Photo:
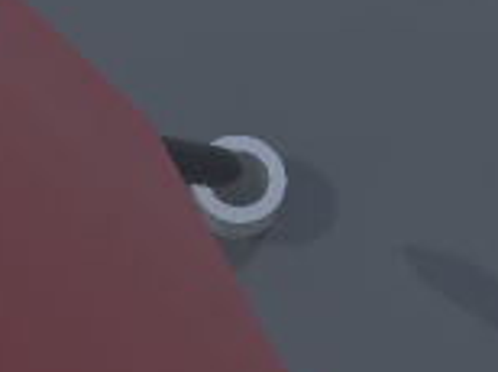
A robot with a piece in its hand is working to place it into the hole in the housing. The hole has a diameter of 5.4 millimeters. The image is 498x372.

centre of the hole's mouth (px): (238, 178)
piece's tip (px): (241, 171)
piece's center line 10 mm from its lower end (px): (196, 163)
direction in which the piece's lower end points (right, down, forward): [0.47, 0.11, 0.88]
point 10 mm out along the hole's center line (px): (247, 136)
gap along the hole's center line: 8.3 mm
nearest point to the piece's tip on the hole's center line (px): (246, 143)
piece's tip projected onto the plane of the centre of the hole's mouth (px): (234, 205)

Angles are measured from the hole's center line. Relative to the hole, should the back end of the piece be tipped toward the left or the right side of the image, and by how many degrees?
Toward the right side, 22 degrees

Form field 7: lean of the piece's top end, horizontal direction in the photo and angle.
Left, 22°

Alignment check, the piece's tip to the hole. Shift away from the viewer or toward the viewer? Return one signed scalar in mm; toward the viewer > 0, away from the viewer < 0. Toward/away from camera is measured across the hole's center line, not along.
-2.5

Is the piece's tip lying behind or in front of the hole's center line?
in front

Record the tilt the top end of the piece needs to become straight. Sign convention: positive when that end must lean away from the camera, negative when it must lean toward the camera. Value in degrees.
23°

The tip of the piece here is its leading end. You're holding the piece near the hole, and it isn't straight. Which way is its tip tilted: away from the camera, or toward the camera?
away
